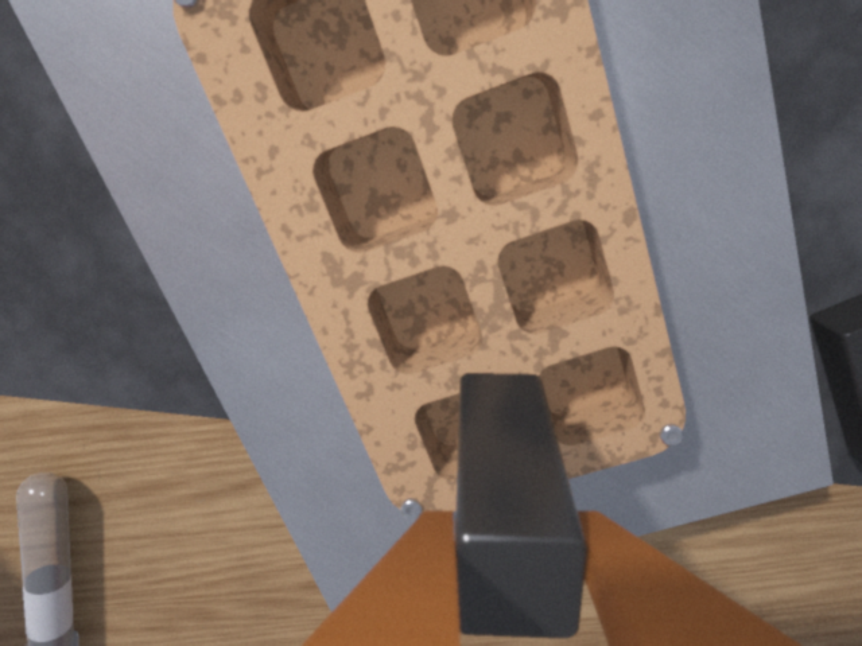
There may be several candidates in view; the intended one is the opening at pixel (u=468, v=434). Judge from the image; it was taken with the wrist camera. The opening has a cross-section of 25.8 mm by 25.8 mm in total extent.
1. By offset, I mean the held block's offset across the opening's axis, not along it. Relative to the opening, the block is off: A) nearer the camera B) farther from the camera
A
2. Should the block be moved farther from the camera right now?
Yes
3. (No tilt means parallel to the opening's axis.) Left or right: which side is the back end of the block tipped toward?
Left
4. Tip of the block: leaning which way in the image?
Right
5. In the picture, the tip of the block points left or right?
right
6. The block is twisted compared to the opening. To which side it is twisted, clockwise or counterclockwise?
Clockwise
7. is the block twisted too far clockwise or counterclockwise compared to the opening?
clockwise
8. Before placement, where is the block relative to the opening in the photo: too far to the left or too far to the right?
It's too far to the right.
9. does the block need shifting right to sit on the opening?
no
